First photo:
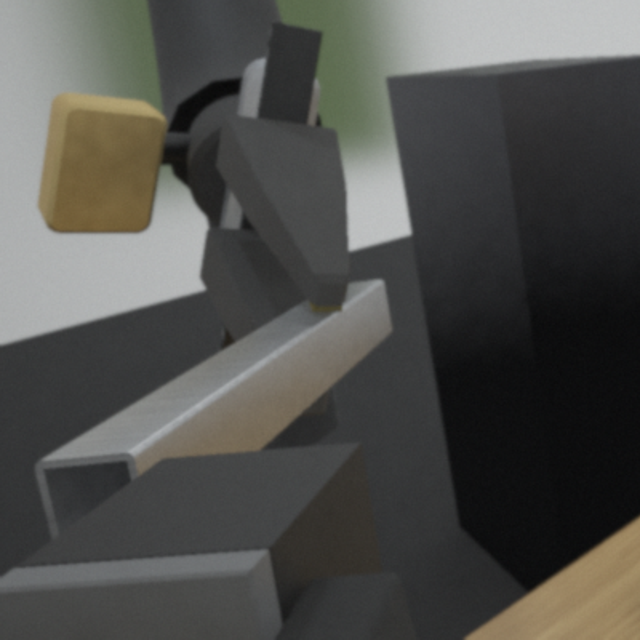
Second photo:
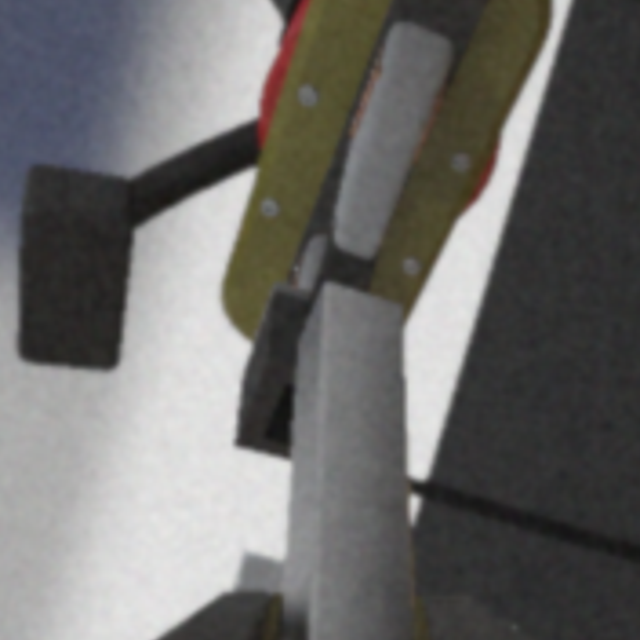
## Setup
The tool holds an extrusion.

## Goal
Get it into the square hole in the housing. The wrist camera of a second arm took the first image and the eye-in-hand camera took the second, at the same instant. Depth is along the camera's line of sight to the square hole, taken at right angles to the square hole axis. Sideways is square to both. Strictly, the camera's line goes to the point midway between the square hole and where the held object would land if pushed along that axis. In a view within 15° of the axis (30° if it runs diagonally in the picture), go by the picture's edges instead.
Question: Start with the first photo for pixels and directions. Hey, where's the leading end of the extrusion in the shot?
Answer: [94, 505]
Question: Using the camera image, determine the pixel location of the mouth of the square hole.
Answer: [280, 542]
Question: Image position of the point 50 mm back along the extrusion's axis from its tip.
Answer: [283, 365]
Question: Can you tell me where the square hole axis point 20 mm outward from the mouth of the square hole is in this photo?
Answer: [349, 461]
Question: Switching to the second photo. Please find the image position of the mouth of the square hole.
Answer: [311, 421]
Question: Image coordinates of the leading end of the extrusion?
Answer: [350, 326]
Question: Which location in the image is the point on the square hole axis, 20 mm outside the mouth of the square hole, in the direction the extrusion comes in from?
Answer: [307, 493]
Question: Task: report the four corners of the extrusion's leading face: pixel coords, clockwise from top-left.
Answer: [325, 280], [406, 306], [374, 368], [297, 345]
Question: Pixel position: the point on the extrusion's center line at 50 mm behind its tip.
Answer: [346, 542]
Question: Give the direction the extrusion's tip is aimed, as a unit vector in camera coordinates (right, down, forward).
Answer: [0.01, -0.75, 0.66]
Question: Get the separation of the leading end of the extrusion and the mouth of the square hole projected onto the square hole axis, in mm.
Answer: 8.0 mm
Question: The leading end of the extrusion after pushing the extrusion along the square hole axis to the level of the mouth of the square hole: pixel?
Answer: [351, 298]
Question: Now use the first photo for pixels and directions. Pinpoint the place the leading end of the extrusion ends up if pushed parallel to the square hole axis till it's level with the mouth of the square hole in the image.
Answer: [45, 541]
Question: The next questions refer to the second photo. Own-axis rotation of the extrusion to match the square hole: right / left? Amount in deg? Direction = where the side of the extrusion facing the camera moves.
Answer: left, 1 degree
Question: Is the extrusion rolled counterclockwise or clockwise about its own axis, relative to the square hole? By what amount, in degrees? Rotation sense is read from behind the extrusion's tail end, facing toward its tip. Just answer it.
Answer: clockwise, 1 degree
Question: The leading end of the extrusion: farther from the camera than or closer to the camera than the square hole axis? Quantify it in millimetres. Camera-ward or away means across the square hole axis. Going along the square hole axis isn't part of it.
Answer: closer, 31.1 mm
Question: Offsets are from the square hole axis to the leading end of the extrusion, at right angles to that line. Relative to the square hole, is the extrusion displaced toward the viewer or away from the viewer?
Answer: Toward the viewer
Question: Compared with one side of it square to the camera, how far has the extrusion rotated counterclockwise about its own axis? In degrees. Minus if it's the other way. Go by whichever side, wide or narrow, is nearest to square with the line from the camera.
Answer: -20
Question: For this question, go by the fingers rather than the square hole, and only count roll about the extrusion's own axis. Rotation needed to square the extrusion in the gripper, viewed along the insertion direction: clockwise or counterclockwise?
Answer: Counterclockwise
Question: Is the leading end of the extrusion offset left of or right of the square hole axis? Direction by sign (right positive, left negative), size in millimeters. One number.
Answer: 6.8
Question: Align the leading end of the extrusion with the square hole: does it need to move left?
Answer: yes
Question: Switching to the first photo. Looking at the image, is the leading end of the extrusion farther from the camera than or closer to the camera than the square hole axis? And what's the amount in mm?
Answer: farther, 24.0 mm
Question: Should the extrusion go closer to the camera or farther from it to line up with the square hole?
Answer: Closer
